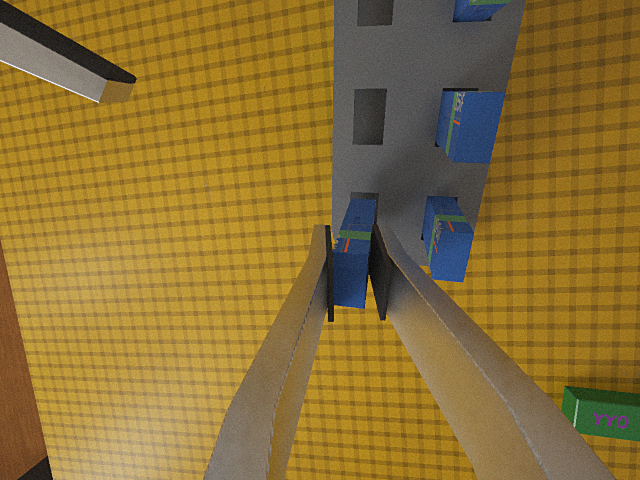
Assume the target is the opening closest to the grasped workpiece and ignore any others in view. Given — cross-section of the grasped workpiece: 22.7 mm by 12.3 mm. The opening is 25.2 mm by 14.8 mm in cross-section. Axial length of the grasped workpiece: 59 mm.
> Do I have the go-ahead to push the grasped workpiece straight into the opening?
Yes. It's lined up and straight, so push it straight in.
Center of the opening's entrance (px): (363, 214)
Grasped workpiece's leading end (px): (362, 219)
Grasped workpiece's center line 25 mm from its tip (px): (357, 240)
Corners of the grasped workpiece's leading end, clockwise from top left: (351, 198), (375, 199), (372, 240), (349, 238)
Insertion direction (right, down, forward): [0.20, -0.42, 0.88]
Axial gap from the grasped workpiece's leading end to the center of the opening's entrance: 0.9 cm
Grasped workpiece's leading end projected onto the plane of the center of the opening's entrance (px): (363, 213)
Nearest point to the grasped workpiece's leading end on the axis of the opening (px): (362, 221)
